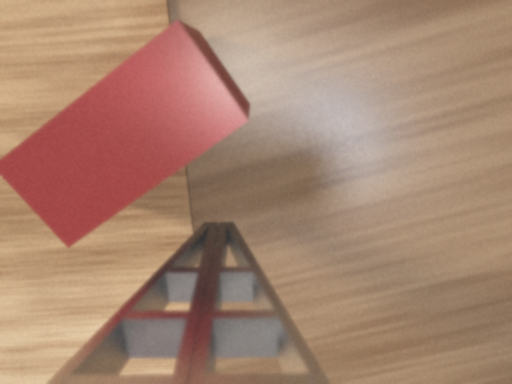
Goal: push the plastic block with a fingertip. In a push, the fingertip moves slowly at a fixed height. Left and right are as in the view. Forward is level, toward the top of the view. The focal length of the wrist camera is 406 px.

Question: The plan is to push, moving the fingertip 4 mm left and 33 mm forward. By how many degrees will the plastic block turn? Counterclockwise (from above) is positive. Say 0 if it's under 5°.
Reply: 29

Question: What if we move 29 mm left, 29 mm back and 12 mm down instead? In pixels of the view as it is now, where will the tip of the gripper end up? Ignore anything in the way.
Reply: (132, 300)

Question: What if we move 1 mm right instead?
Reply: (221, 231)
